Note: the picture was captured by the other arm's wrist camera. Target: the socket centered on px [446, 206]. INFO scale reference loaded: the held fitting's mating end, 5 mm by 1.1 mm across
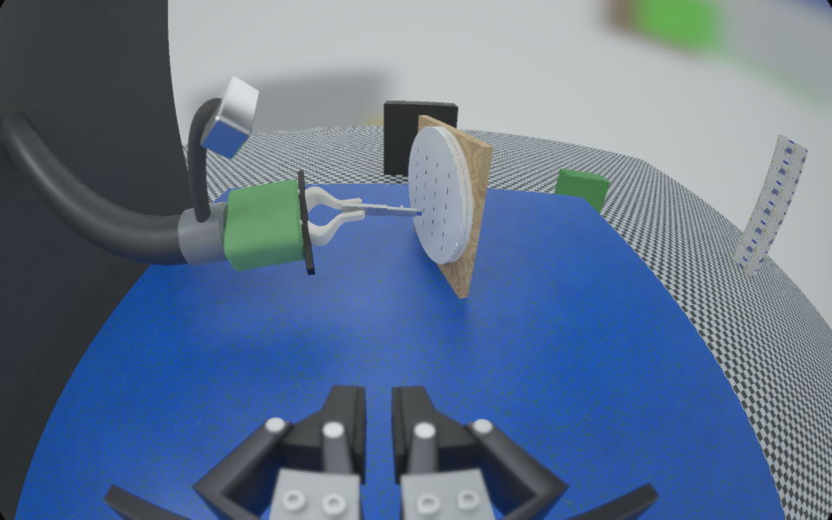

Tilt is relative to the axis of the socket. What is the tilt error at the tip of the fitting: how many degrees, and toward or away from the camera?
9° toward the camera
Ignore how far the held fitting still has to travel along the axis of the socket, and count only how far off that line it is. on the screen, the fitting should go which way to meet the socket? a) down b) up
b
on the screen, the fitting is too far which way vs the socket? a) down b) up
a
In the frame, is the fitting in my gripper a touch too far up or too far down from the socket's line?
down
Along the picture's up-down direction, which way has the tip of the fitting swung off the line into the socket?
Downward
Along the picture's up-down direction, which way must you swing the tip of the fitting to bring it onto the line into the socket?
Upward
